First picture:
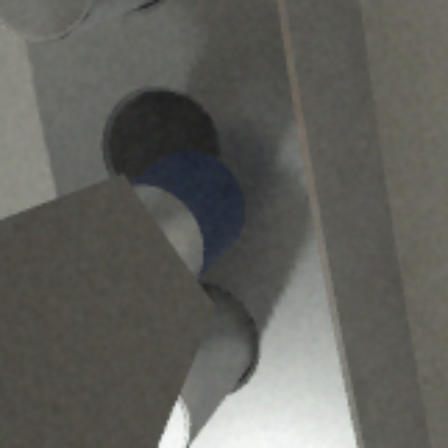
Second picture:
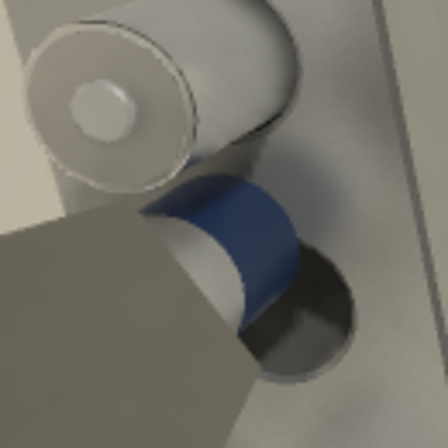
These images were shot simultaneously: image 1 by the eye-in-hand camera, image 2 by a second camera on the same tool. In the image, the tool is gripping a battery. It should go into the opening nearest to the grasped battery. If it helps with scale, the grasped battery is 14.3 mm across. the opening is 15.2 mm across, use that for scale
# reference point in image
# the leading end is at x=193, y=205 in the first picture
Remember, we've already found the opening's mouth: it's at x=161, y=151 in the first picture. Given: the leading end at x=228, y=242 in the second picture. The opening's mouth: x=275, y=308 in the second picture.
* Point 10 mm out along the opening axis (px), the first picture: x=129, y=173
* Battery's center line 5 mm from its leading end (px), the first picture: x=178, y=217
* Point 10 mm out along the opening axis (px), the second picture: x=238, y=342
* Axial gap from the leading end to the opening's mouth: 0.2 mm
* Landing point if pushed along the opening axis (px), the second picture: x=229, y=242
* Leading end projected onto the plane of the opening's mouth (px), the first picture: x=193, y=205

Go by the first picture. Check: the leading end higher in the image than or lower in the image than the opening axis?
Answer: Lower

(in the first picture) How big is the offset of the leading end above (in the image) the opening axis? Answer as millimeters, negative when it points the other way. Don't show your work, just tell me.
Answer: -7.1

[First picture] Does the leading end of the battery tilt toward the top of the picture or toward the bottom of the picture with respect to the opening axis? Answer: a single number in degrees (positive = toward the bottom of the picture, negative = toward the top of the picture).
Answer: 0.0
